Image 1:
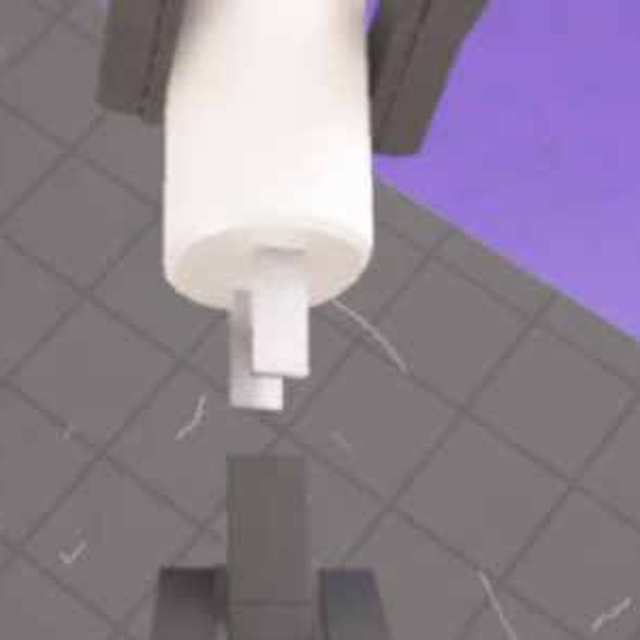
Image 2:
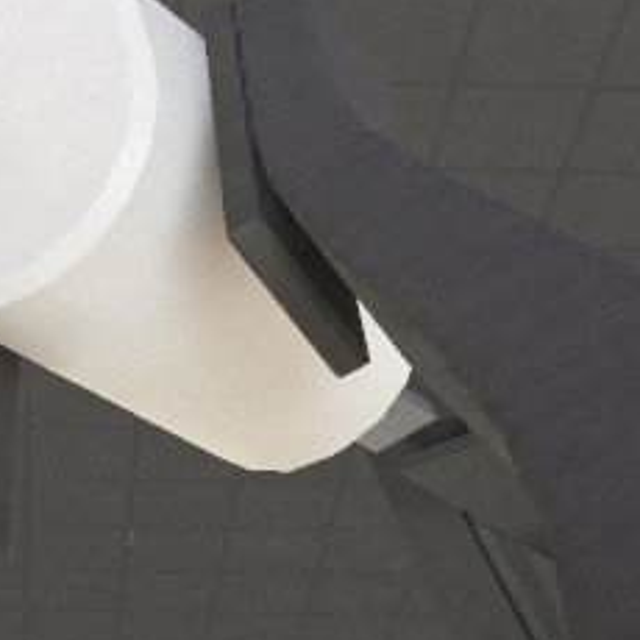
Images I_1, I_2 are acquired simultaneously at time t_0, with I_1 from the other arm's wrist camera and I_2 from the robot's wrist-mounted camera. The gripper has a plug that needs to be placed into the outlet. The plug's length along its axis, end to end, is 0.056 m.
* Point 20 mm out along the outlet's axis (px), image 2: [313, 296]

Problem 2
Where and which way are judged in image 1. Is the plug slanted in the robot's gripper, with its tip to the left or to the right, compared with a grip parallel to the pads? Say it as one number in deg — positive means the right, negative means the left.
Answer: 4.0
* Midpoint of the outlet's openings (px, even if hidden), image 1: [265, 474]
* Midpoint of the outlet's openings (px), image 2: [418, 368]
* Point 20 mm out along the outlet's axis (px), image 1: [264, 317]
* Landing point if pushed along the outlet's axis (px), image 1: [267, 468]
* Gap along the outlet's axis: 9.0 mm
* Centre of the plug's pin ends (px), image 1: [266, 395]
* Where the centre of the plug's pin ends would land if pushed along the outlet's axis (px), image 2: [425, 395]
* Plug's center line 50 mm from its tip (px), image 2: [45, 145]

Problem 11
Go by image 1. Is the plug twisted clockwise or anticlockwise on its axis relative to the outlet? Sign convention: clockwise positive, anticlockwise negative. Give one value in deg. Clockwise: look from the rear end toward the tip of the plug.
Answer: -10.0

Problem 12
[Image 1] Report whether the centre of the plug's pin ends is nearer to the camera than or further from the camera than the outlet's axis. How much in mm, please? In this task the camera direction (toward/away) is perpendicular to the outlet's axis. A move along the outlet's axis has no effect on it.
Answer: Nearer, 2.7 mm

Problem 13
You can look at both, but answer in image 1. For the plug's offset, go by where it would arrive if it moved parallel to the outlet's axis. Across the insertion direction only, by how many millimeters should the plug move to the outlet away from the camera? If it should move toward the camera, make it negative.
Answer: +2.7 mm
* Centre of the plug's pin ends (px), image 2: [379, 365]
